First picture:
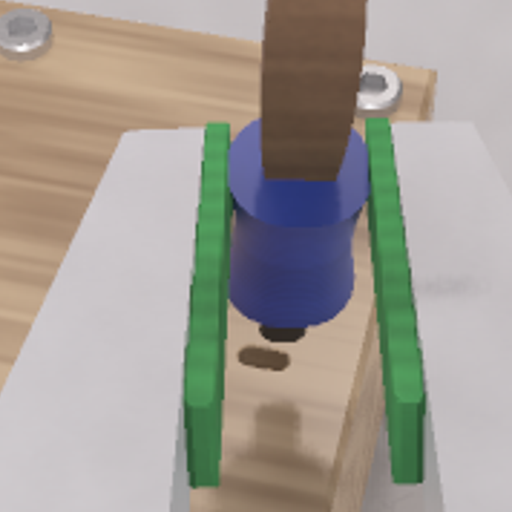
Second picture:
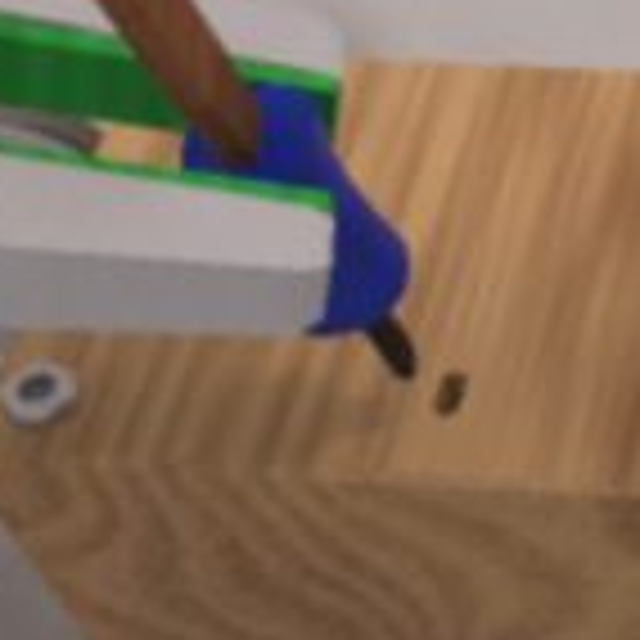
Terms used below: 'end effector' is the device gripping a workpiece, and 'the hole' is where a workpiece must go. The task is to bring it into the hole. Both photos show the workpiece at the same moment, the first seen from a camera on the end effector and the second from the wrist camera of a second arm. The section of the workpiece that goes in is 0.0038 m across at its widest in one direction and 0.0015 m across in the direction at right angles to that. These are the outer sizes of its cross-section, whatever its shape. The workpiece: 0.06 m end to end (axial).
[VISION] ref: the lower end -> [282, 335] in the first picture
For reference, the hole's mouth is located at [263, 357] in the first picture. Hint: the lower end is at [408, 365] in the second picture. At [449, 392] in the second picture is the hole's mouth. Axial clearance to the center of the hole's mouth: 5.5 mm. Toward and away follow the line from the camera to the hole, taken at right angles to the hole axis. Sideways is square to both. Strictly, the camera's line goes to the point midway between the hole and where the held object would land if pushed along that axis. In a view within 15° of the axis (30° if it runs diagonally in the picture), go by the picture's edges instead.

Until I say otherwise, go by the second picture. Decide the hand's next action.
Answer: Swing the workpiece's upper end 8.9 degrees right, pivoting on its lower end. Twist it 13.5 degrees clockwise, as seen from its upper end. Move the workpiece 2.0 mm right and 1.0 mm to the far side. Then push it straight in.
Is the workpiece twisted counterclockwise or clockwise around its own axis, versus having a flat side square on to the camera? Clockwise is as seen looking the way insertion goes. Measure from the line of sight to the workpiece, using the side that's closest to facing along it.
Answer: clockwise
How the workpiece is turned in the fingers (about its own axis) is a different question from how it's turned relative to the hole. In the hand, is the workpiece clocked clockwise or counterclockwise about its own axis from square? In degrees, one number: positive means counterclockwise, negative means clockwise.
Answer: -0.5
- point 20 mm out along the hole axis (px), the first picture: [262, 206]
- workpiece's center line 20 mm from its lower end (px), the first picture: [295, 208]
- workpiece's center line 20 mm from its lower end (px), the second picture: [284, 193]
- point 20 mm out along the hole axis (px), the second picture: [376, 213]
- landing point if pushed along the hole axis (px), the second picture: [428, 410]
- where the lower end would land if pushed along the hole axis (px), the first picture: [282, 373]
